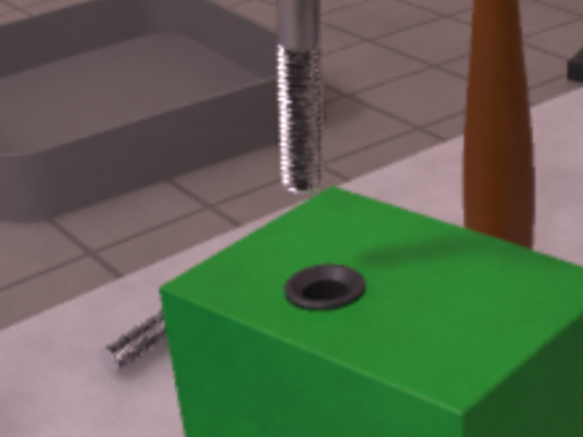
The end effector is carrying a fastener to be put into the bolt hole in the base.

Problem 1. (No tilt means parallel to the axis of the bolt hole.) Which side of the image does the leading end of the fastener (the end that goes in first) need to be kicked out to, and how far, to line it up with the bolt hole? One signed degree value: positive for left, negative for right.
-3°

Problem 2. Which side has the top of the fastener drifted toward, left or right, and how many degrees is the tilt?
Right, 3°

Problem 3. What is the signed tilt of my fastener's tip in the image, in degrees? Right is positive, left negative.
-3°

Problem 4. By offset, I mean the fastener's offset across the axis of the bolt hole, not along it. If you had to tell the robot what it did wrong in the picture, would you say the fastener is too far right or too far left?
I'd say it's too far left.

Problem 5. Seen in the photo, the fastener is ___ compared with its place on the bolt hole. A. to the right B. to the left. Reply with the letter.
B

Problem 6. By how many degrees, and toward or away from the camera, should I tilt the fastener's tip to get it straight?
3 degrees, toward the camera.

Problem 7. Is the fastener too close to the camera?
No.

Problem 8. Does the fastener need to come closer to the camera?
Yes.

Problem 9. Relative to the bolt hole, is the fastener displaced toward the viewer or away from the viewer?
Away from the viewer
